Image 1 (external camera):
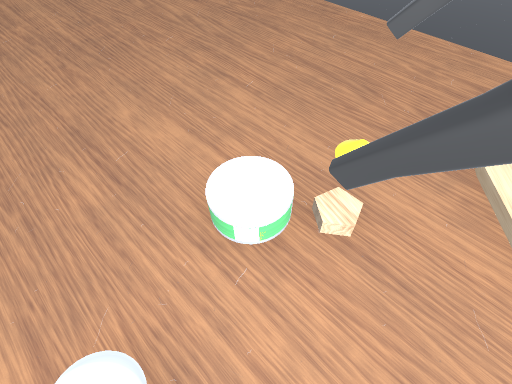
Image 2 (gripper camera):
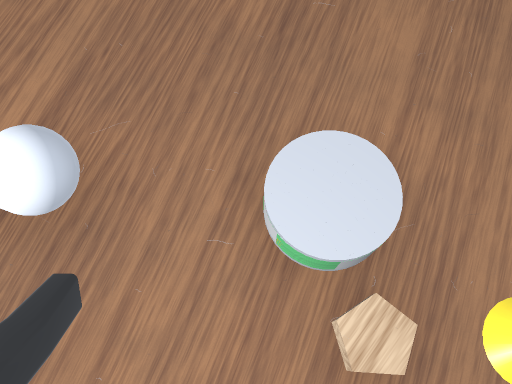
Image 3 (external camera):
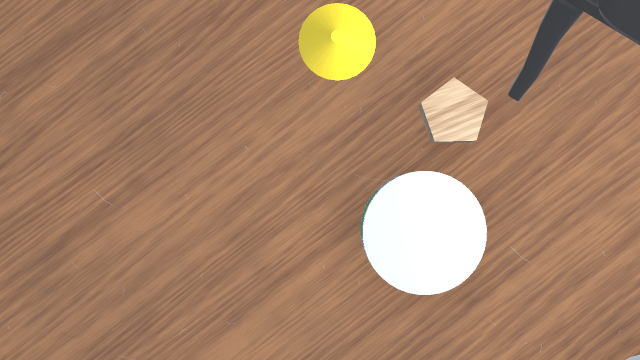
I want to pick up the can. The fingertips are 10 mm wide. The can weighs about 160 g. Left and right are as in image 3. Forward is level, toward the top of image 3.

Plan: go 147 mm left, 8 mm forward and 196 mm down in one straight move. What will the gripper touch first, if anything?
The can
